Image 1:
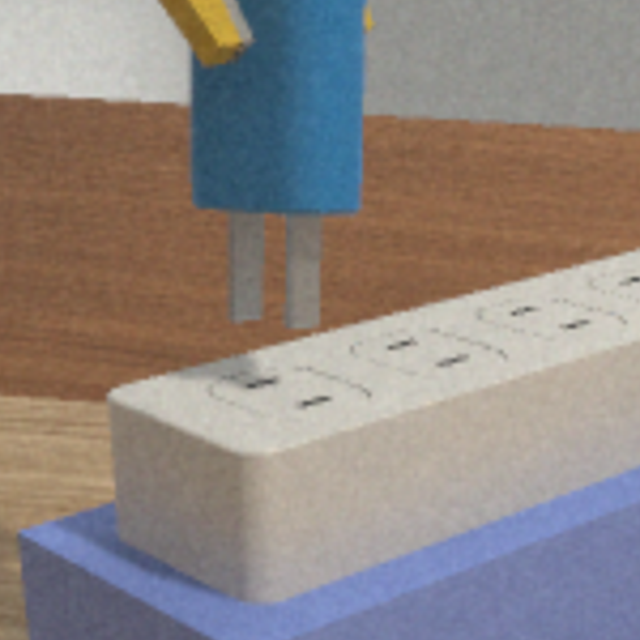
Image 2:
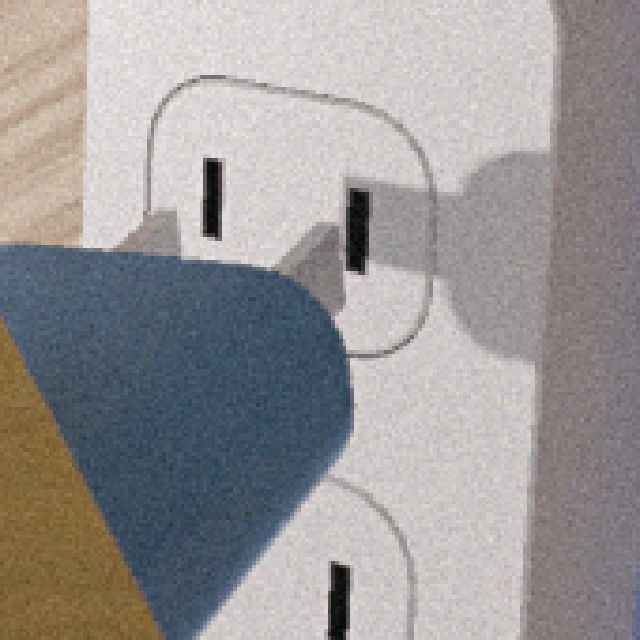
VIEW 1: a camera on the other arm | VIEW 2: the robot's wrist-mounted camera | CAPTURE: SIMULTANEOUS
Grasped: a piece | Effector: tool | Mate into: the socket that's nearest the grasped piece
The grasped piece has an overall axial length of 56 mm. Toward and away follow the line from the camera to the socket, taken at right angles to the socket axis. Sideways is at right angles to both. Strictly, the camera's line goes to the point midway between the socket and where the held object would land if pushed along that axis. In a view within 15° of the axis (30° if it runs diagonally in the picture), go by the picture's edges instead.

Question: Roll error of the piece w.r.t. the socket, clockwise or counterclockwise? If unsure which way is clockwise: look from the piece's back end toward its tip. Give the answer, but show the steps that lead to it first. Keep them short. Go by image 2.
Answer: Across its tip, its midline runs from [248, 213] to [257, 292]
Matched to the socket, that would run from [252, 213] to [253, 292]
So it's rolled about 6° counterclockwise
=> counterclockwise

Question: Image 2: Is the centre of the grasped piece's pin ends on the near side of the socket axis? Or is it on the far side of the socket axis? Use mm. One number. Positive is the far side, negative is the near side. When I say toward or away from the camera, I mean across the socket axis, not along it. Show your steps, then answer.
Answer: Image 2: tip at [252, 253], socket at [283, 214]
Image 1: tip at [273, 324], socket at [288, 392]
Let g be the gap along the axis, d the offset away from image 2's camera, and s the offset downward in image 2
s ≈ 1.6 mm
In image 2 it looks 3.3 mm out along the axis: 0.53 g + 0.85 d - 0.01 s = 3.3
In image 1 it looks 10.6 mm out along the axis: 0.95 g - 0.1 d + 0.3 s = 10.6
Solving: g = 10.4 mm, d = -2.6 mm
=> -2.6

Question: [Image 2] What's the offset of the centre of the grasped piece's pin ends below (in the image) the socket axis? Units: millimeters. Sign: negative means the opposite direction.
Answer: 1.6

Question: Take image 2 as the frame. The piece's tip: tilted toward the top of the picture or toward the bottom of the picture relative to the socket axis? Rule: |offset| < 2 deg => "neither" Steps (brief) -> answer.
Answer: Tip at [252, 253]
20 mm back along its center line: [134, 369]
If it were straight, that would be at [106, 323]
The difference has a component of 54.1 px toward the bottom of the picture
At about 15.38 px/mm, that's 54.1 / 15.38 = 3.5 mm
Its back end leans asin(3.5 / 20) = 10° that way, so its tip points toward the top of the picture
=> up
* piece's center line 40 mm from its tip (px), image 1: [276, 55]
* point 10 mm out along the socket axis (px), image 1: [286, 330]
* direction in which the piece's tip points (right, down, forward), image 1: [-0.02, 0.96, 0.29]
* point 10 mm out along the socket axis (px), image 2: [219, 244]
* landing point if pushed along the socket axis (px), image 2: [319, 221]
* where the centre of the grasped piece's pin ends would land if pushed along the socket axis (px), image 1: [275, 387]
